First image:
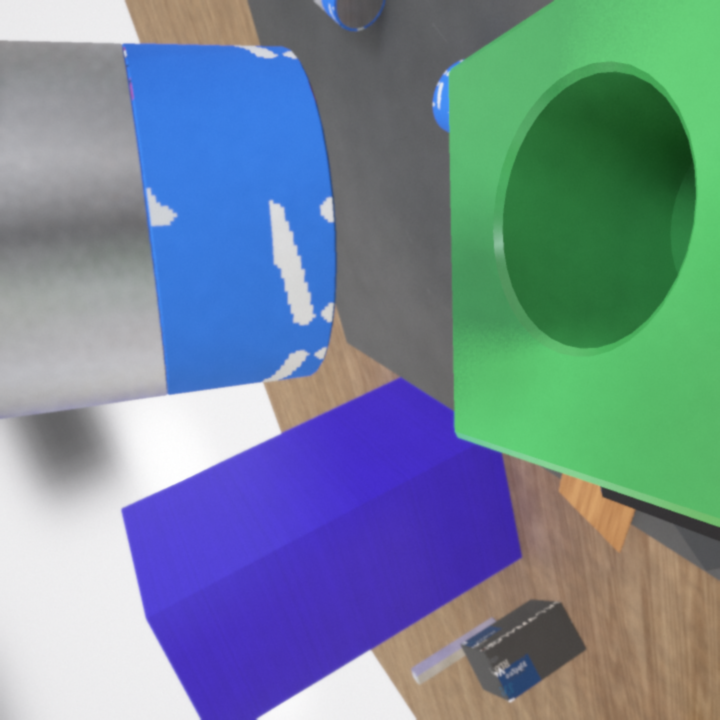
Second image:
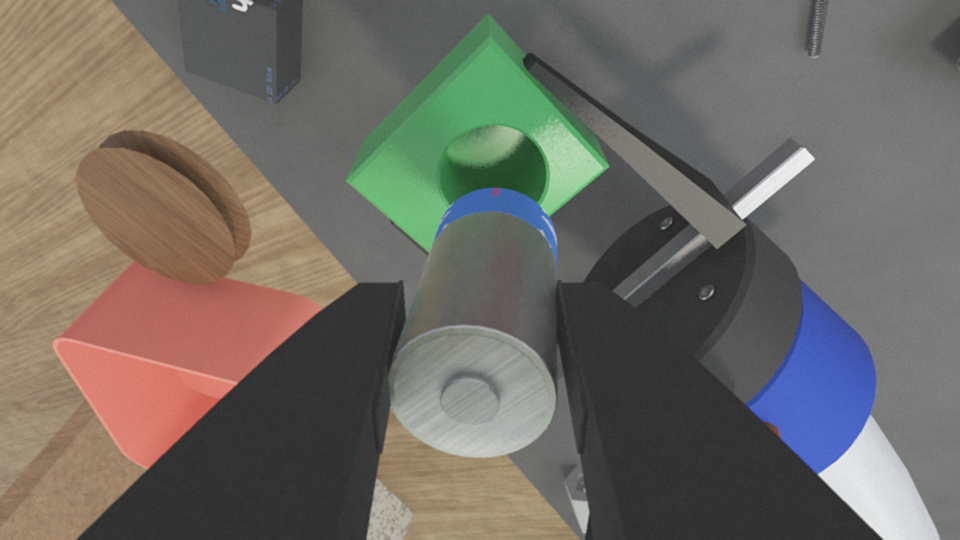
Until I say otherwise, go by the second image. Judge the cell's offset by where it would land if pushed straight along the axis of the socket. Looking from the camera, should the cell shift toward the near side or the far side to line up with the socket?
Near side

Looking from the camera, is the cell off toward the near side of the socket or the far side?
Far side

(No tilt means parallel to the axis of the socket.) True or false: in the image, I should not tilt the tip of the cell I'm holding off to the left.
False

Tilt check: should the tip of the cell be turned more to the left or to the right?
left
